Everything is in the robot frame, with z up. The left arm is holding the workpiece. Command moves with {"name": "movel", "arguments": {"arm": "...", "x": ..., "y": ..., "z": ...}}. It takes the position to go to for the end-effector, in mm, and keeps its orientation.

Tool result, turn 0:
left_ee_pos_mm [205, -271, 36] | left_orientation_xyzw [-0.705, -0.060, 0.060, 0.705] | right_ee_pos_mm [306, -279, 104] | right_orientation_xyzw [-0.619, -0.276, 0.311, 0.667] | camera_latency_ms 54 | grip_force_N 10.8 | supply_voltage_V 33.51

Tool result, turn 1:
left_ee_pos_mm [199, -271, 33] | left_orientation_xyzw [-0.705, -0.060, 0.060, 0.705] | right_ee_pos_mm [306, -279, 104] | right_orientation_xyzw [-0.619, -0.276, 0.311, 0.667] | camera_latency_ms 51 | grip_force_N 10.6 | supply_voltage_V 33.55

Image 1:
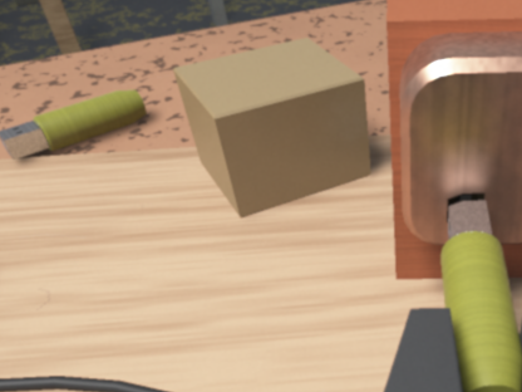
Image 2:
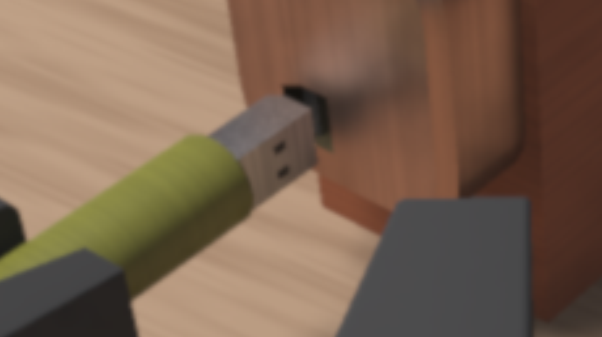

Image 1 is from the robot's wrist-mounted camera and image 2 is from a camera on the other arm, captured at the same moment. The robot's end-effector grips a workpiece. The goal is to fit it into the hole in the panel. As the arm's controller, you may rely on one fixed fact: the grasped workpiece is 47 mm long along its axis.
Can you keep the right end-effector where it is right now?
{"name": "movel", "arguments": {"arm": "right", "x": 306, "y": -279, "z": 104}}

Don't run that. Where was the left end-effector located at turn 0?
[205, -271, 36]
